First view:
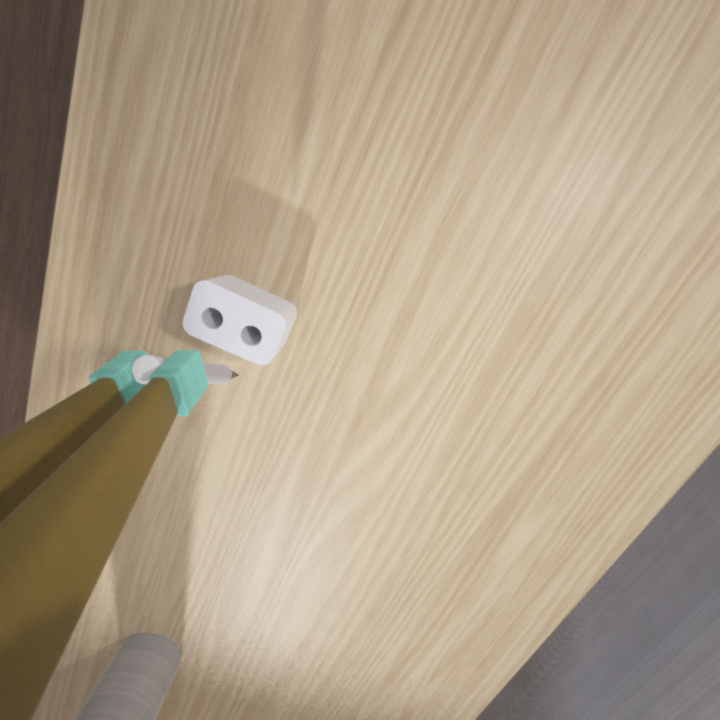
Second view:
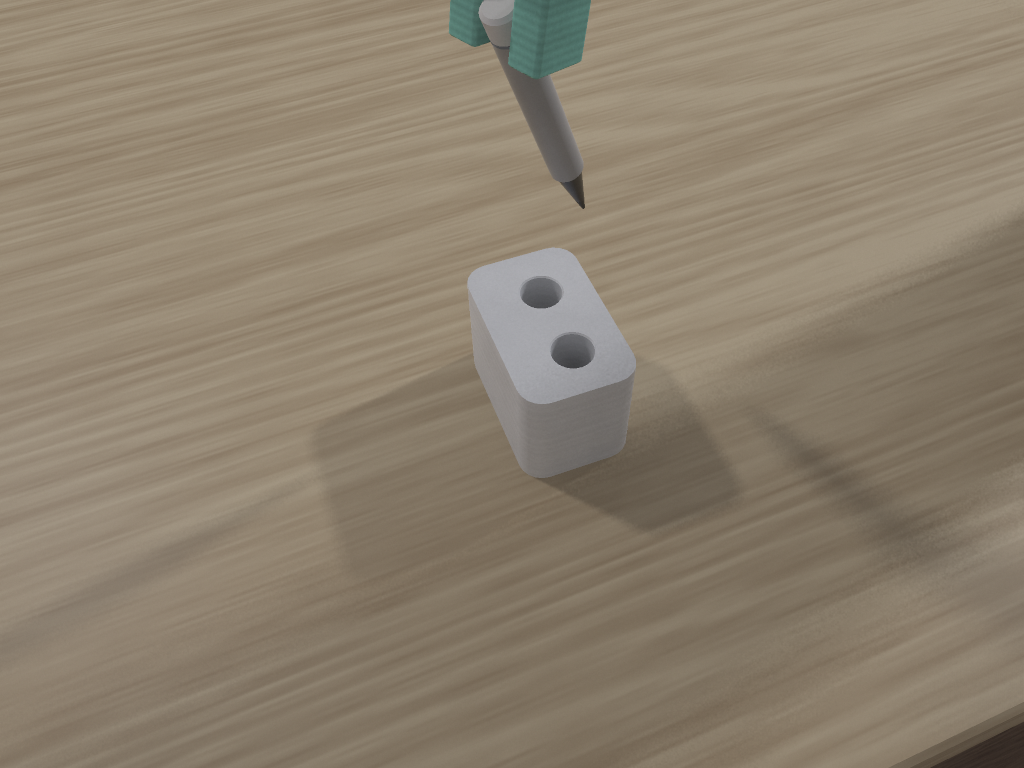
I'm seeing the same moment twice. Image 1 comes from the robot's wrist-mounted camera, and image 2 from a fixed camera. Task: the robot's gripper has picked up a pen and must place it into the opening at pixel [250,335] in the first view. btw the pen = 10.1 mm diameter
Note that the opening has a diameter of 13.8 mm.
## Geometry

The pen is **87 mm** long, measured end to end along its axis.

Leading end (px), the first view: (238, 375)
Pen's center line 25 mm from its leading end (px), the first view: (220, 374)
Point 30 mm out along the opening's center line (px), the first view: (234, 349)
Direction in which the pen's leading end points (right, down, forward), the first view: [0.01, 0.08, 1.00]
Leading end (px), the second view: (583, 207)
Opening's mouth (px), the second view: (541, 292)
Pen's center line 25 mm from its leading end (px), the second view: (564, 161)
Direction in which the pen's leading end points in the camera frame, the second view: [0.29, 0.34, 0.89]
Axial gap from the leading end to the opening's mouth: 25 mm
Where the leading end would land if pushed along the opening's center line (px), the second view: (580, 266)
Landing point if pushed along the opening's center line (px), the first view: (251, 361)
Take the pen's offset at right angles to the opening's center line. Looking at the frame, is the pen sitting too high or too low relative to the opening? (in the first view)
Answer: Too low
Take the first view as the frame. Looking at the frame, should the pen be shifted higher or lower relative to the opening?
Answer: Higher
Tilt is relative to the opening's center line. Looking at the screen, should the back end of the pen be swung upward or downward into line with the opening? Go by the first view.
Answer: downward
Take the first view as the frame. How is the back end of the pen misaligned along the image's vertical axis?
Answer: Tilted up
